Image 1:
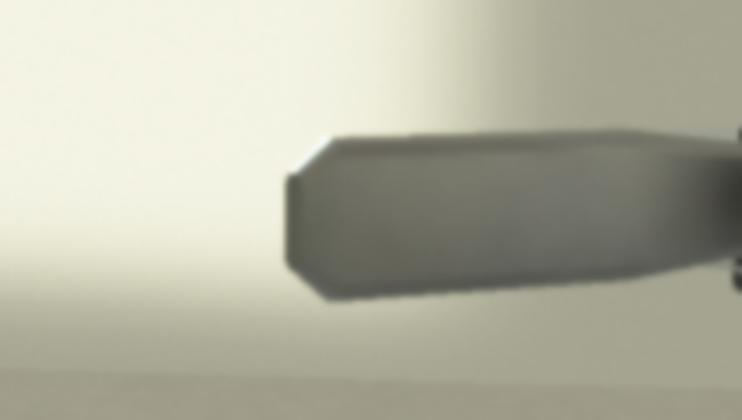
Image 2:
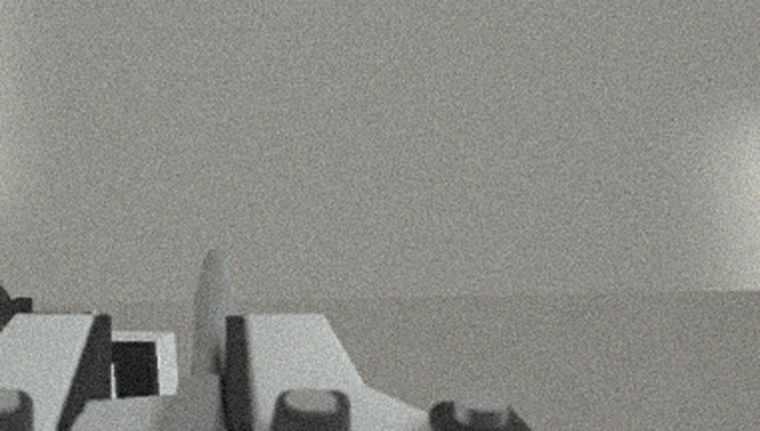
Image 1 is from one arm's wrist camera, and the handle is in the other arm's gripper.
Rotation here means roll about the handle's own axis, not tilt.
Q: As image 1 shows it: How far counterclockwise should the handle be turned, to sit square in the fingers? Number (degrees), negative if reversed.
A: 5.0

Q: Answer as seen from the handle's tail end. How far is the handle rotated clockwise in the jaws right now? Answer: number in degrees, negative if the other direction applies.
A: -5.0

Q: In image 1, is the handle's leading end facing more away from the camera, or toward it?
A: Toward

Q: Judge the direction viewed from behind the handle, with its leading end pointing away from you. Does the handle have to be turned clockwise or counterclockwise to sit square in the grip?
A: Clockwise
